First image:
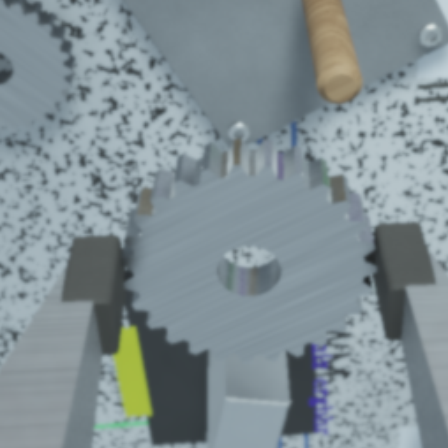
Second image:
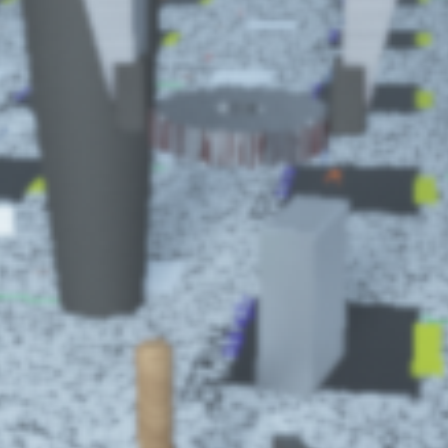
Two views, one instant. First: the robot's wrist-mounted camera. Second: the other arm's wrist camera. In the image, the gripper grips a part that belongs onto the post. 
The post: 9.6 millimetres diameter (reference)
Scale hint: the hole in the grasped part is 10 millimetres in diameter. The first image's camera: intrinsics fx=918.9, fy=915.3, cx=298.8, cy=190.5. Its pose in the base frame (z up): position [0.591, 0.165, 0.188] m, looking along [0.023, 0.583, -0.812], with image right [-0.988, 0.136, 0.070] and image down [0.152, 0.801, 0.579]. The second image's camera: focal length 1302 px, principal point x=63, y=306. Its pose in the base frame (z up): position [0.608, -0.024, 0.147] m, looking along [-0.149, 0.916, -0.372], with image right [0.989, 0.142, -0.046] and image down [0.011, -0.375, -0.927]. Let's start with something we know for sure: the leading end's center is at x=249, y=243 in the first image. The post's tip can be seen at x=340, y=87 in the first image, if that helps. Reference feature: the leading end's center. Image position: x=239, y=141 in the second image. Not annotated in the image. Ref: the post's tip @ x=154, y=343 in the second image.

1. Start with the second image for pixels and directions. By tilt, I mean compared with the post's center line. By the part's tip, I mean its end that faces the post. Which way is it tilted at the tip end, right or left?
left
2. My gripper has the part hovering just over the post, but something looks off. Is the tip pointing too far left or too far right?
Too far left.
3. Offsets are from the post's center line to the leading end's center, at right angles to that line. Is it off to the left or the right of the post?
right
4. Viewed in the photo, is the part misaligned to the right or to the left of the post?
Right
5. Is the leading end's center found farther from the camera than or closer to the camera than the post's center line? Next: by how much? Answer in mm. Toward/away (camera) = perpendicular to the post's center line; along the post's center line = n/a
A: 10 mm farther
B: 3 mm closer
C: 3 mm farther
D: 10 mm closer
B
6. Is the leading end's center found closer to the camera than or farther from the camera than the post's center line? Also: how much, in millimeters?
Closer, 3 mm
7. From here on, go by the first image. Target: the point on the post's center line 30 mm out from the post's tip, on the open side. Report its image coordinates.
x=358, y=169
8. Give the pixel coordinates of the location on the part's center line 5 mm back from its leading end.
x=249, y=262
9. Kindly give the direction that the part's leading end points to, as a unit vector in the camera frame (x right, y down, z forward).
[-0.03, -0.56, 0.83]
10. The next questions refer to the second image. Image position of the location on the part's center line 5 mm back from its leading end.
x=240, y=119
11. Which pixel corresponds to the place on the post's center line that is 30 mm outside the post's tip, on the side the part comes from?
x=151, y=222
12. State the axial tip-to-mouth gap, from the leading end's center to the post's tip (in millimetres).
49 mm
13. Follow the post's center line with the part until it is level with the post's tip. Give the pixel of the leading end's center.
x=238, y=348
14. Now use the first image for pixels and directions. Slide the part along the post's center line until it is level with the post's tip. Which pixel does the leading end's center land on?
x=243, y=93
